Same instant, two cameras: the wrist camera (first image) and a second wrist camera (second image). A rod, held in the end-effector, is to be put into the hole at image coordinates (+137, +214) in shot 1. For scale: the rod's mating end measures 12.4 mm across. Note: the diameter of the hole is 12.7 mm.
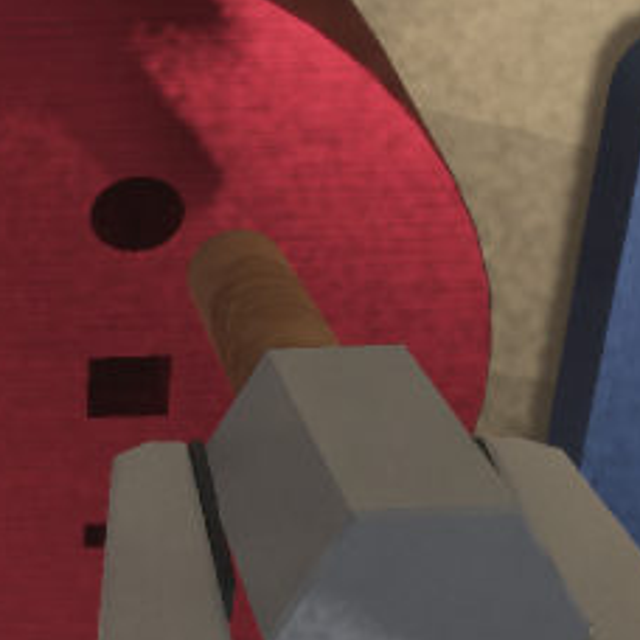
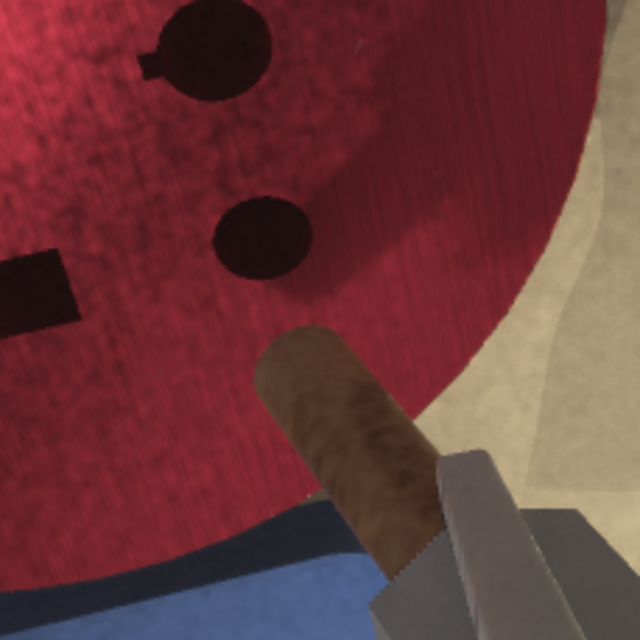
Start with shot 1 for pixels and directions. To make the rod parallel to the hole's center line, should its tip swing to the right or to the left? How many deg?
5° right
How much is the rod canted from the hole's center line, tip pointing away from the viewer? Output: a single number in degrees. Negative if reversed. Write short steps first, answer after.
Tip at [236, 275]
50 mm back along its center line: [360, 506]
If it were straight, that would be at [343, 631]
The difference has a component of 99.0 px toward the viewer
At about 7.18 px/mm, that's 99.0 / 7.18 = 13.8 mm
Its back end leans asin(13.8 / 50) = 16° that way, so its tip points away from the viewer
Answer: 16
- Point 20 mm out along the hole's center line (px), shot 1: [159, 318]
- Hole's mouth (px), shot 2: [262, 239]
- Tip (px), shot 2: [300, 368]
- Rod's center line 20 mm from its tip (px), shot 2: [378, 468]
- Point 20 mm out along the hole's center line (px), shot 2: [284, 334]
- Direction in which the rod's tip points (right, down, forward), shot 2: [-0.29, -0.42, 0.86]
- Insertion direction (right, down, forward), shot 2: [-0.01, -0.50, 0.87]
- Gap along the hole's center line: 13.7 mm
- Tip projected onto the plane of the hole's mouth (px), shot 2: [285, 302]
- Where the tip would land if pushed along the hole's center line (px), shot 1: [216, 207]
